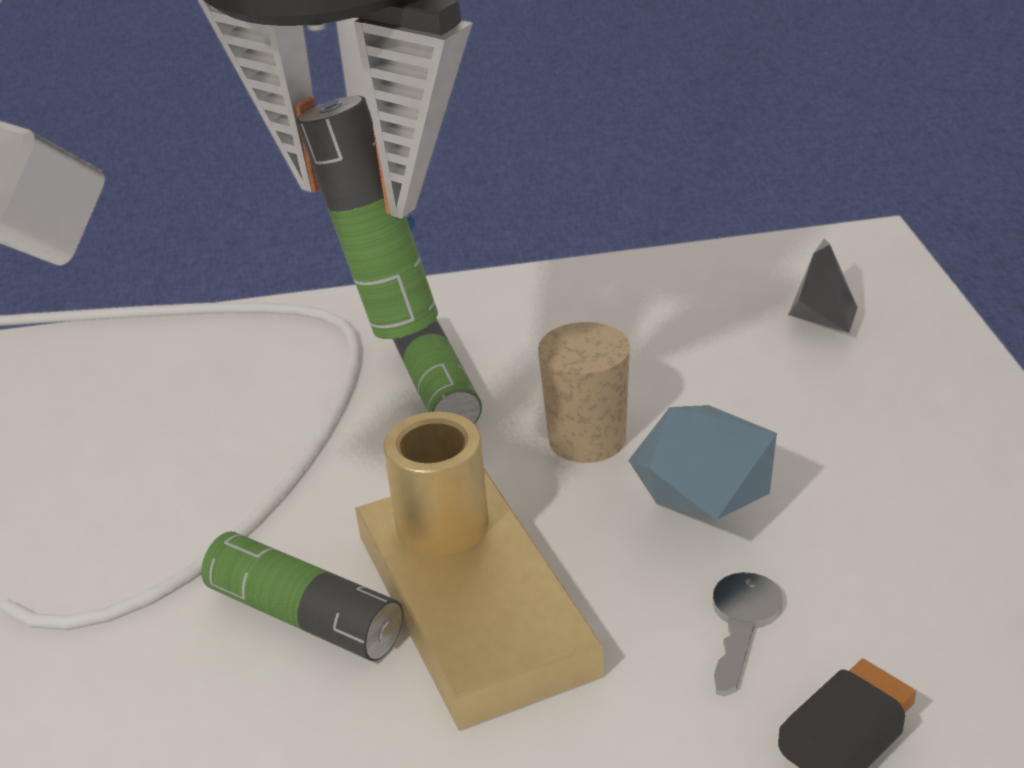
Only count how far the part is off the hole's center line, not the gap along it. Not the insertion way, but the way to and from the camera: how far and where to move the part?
1.3 mm farther from the camera
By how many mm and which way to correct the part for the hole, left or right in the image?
3.5 mm right
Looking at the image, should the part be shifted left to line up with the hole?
No
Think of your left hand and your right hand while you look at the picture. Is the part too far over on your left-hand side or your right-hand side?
It's too far over on the left-hand side.
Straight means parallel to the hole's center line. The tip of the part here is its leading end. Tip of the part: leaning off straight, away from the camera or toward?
Toward
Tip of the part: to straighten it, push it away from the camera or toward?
Away
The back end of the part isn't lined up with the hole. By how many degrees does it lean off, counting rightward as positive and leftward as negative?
-11°
